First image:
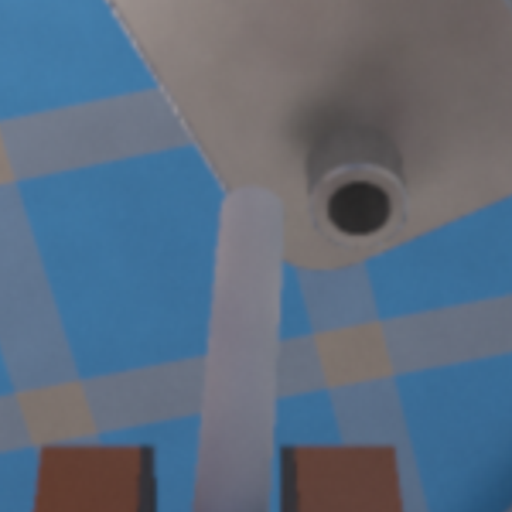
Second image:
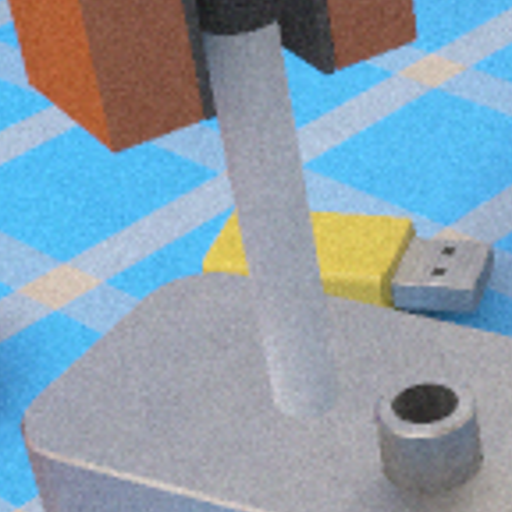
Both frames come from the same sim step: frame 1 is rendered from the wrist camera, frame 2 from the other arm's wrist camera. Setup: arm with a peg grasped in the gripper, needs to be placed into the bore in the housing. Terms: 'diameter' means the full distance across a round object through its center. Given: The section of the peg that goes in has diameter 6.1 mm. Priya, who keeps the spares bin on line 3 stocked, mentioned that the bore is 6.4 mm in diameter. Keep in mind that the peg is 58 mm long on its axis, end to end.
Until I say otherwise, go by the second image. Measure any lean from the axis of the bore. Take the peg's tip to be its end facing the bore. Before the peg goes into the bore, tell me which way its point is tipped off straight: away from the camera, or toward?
Away
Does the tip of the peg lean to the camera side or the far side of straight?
It leans to the far side, by 8°.
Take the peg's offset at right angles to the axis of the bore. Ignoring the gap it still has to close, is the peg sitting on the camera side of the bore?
Yes
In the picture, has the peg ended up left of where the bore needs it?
Yes
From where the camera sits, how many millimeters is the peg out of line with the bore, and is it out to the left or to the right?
11 mm, to the left
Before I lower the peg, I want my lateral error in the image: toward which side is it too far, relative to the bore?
The left.
